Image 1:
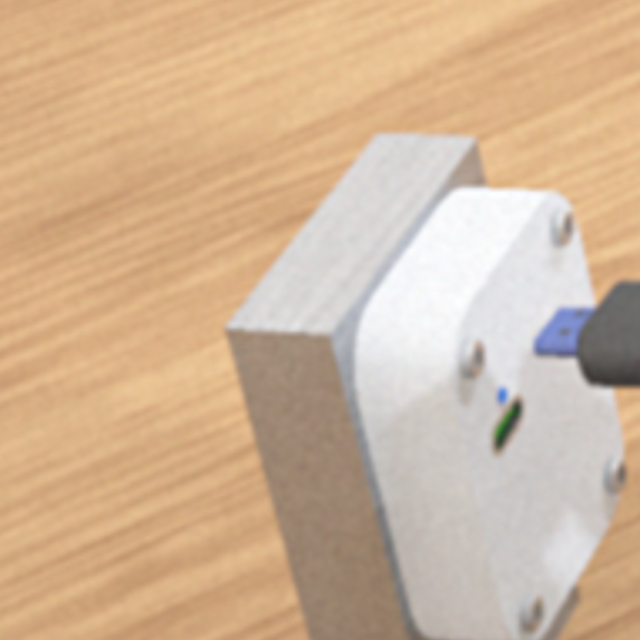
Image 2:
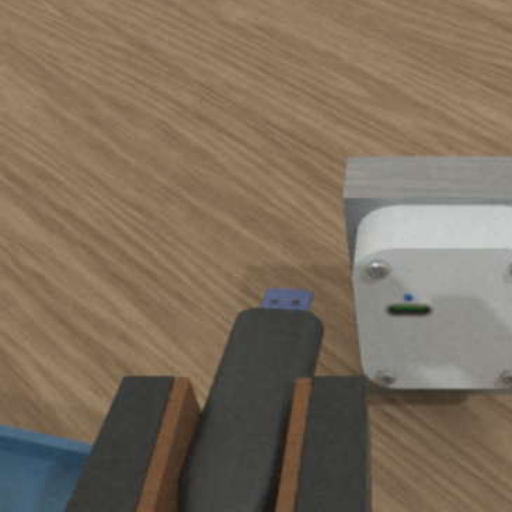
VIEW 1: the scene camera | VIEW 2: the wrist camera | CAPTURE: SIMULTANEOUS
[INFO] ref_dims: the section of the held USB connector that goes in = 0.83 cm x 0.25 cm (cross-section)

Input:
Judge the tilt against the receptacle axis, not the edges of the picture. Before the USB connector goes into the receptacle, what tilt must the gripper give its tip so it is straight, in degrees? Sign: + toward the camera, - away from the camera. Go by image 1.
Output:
+5°
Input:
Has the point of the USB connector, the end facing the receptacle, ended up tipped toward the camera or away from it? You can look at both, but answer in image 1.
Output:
Away from it
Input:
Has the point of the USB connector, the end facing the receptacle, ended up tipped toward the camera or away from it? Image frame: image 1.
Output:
Away from it
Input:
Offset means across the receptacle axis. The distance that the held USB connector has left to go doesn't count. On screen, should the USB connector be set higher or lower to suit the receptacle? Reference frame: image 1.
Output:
lower
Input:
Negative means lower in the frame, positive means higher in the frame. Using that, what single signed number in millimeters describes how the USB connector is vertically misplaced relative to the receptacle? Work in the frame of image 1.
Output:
+11.0 mm
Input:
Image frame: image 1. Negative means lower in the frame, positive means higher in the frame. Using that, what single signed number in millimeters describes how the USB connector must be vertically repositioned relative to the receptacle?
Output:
-11.0 mm
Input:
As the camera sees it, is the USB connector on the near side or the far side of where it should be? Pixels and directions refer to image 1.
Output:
the near side
